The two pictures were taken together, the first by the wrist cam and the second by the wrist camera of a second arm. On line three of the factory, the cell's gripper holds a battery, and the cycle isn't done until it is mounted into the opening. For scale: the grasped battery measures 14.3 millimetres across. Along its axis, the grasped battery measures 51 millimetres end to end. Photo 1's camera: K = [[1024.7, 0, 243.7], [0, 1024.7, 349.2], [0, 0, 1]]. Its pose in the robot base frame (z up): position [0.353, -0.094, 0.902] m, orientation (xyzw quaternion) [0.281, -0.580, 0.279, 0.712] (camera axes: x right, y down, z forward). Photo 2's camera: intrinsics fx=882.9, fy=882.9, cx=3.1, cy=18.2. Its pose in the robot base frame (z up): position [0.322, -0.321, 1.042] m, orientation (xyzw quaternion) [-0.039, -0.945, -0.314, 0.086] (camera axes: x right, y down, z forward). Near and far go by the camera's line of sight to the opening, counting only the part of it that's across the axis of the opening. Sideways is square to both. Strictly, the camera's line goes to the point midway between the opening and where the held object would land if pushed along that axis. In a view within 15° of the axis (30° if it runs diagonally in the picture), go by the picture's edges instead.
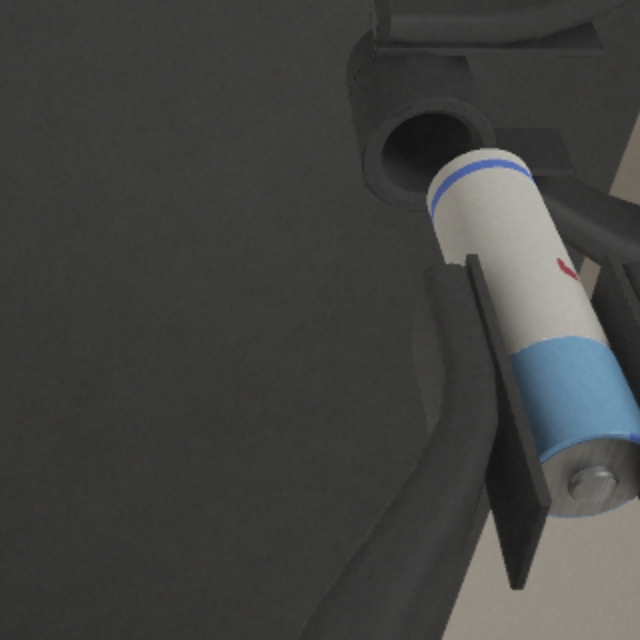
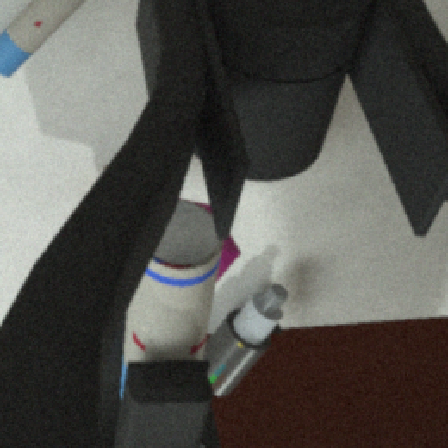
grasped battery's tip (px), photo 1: [478, 191]
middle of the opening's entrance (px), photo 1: [428, 158]
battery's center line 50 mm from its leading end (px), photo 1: [591, 479]
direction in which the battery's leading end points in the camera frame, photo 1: [-0.07, -0.70, 0.71]
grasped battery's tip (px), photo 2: [178, 231]
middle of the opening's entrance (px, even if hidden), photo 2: [248, 127]
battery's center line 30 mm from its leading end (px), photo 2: [164, 339]
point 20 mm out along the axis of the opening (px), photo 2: [227, 212]
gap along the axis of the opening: 21 mm
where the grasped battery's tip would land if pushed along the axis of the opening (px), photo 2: [195, 141]
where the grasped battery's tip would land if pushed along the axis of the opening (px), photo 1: [452, 111]
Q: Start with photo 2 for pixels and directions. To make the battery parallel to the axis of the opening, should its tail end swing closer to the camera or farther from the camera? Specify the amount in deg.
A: farther, 2°
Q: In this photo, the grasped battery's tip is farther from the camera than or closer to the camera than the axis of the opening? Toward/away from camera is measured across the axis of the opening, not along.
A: closer
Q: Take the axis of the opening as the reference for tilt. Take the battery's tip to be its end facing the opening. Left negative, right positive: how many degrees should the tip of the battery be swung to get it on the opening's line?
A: 3°
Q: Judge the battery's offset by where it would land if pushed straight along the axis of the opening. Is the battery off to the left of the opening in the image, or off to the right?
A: It's off to the left.
